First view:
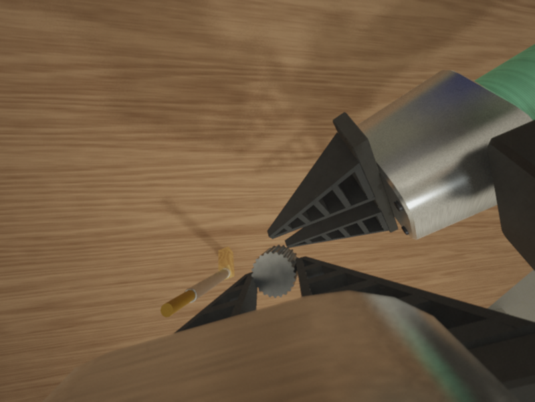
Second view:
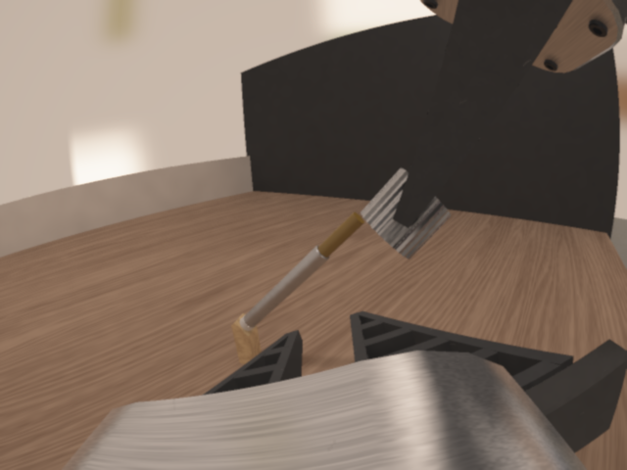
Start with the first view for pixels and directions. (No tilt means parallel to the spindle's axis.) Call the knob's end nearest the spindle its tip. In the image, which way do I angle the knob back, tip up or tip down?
Tip down
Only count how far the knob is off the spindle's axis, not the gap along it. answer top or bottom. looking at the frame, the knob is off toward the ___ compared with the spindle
top
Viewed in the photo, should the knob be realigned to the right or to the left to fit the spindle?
Left
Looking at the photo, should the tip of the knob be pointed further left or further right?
It should be pointed further left.
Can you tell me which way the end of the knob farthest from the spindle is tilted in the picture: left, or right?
Left
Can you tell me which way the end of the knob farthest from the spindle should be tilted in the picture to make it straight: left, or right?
Right
